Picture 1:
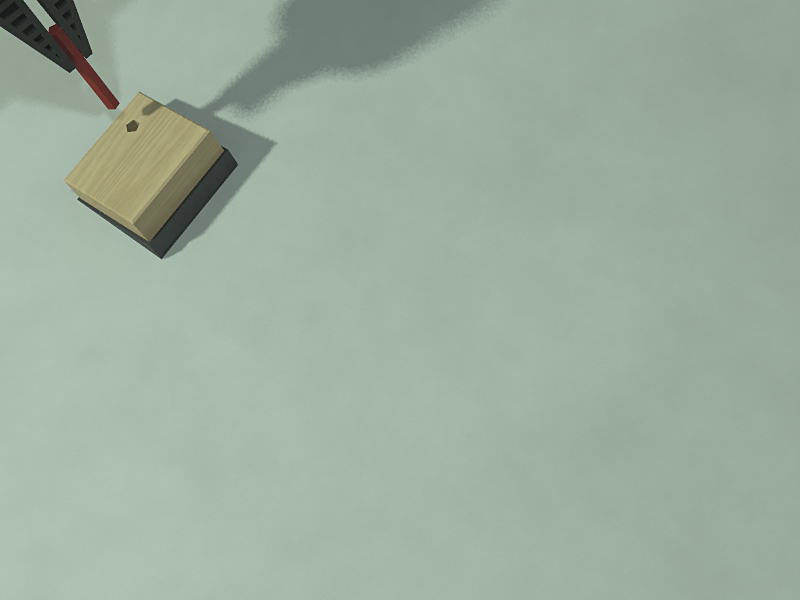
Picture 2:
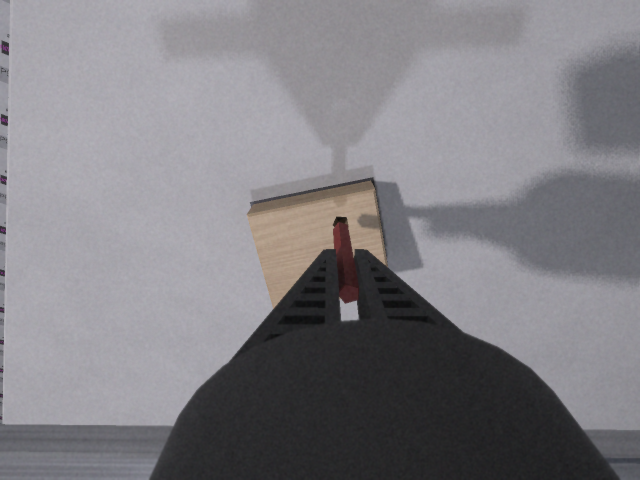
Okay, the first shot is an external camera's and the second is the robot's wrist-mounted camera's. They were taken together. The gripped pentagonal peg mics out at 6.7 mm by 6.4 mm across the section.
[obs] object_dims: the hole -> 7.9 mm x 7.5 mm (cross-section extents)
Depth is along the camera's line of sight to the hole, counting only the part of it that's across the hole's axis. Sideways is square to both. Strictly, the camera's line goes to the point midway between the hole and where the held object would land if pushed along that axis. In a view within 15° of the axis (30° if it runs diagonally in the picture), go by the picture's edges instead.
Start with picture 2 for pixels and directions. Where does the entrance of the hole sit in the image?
[340, 223]
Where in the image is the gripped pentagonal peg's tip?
[341, 229]
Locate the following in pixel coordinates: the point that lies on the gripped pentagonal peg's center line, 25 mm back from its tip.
[343, 249]
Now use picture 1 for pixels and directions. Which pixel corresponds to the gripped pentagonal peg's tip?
[113, 105]
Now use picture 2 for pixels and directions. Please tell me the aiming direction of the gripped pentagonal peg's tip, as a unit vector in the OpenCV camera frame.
[0.01, -0.34, 0.94]
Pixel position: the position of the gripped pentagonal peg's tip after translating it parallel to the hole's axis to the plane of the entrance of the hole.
[339, 217]
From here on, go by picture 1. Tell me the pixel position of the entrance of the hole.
[132, 126]
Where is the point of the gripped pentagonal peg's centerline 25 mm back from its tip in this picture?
[90, 75]
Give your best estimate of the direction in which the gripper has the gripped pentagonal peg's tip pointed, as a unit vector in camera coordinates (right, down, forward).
[0.25, 0.44, 0.86]
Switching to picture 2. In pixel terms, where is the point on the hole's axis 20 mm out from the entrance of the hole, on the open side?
[342, 237]
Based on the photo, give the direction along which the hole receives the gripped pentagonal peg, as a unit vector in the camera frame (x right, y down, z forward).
[0.02, -0.34, 0.94]
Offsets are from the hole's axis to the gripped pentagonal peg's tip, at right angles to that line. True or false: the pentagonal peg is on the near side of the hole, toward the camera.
True
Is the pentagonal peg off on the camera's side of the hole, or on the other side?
the camera's side
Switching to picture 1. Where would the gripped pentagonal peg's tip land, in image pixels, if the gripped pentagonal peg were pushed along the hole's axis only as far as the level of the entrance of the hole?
[128, 124]
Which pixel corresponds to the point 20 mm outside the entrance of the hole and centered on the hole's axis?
[115, 104]
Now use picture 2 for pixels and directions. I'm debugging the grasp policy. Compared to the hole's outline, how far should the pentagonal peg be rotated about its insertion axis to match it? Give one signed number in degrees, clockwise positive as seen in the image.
-11°
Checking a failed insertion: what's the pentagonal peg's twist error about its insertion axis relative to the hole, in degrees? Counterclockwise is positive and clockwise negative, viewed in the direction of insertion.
-11°
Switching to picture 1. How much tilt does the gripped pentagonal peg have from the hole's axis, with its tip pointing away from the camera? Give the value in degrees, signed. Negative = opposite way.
0
